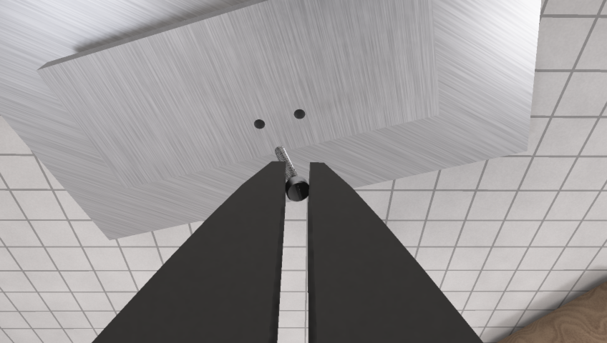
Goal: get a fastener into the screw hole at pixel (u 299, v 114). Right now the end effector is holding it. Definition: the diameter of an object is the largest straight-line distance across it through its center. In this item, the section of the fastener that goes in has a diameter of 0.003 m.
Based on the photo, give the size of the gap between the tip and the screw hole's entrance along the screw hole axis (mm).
19.0 mm
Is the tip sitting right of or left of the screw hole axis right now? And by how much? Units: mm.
Left, 5.6 mm
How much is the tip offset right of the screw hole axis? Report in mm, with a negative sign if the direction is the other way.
-5.6
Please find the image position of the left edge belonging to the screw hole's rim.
(293, 113)
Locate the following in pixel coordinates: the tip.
(279, 150)
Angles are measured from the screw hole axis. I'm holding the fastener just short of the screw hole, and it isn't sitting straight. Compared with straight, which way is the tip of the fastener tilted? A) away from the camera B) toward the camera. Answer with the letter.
A
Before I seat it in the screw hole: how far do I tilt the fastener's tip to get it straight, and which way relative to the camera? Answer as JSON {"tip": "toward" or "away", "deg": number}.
{"tip": "toward", "deg": 10}
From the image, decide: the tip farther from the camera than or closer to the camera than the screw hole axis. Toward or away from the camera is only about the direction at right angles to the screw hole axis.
Farther
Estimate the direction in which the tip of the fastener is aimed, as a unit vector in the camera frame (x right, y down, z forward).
[-0.25, -0.46, 0.85]
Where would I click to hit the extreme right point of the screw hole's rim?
(305, 114)
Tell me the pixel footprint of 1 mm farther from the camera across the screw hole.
2.7
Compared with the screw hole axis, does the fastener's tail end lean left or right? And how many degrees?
Right, 13 deg
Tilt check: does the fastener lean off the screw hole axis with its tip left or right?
Left
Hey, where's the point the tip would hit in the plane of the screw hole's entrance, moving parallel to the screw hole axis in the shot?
(282, 117)
